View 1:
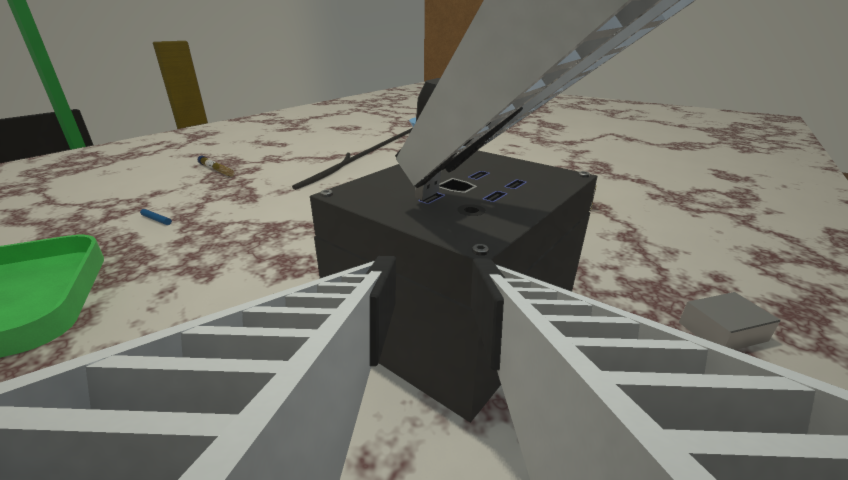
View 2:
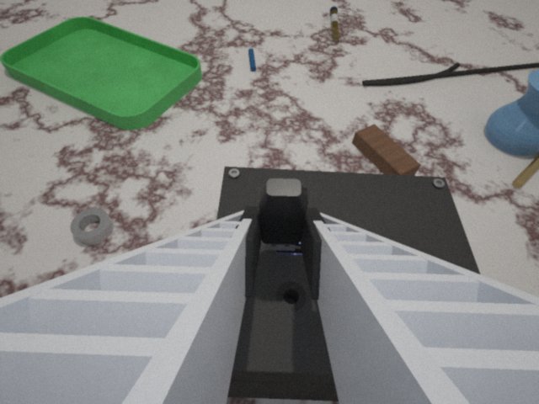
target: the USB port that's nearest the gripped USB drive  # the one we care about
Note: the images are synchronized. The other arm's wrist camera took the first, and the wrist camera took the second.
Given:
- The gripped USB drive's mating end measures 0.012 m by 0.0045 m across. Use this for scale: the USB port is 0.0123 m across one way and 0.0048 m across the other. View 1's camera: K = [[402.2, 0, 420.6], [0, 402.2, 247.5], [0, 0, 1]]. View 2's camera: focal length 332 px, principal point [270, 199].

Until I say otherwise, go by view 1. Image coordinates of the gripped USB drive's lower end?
[426, 194]

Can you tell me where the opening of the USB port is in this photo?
[431, 197]

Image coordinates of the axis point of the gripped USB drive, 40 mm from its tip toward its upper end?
[436, 101]

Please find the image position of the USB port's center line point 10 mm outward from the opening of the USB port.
[432, 176]

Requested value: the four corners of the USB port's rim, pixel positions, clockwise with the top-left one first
[419, 200], [435, 192], [444, 195], [427, 203]

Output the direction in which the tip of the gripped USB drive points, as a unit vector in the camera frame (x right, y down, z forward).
[-0.08, 0.81, 0.59]

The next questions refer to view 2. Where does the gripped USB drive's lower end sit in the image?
[280, 245]

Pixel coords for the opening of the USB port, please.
[290, 248]

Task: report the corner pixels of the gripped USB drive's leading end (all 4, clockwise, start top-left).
[266, 239], [294, 240], [294, 250], [265, 250]

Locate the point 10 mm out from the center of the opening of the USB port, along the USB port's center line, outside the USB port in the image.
[293, 236]

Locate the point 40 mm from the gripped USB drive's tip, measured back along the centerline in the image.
[283, 199]

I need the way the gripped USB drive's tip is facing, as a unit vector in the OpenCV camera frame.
[0.00, 0.48, 0.88]

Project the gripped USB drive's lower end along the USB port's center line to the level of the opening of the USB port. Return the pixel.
[279, 248]

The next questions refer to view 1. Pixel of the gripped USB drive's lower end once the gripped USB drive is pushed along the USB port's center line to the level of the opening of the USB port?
[426, 201]

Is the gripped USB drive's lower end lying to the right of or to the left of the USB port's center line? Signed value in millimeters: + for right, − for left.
-2.3

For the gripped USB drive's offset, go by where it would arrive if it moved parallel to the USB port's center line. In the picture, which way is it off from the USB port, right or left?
left

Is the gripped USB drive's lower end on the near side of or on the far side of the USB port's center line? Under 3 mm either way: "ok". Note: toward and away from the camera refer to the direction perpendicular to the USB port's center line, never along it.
Near side

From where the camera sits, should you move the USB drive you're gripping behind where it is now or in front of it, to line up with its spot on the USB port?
Behind

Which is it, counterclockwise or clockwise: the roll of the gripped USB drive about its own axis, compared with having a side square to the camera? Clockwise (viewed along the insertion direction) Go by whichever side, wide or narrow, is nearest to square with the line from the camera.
Clockwise

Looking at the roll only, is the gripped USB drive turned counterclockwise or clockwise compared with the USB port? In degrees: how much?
0°

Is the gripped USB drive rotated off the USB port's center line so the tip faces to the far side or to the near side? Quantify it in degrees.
Far side, 6°

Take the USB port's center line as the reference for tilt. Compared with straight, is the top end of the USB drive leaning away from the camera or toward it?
Toward

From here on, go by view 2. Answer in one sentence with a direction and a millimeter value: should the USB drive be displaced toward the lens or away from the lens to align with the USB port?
It should be displaced 1.3 mm away from the lens.

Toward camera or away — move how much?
1.3 mm away from the camera.
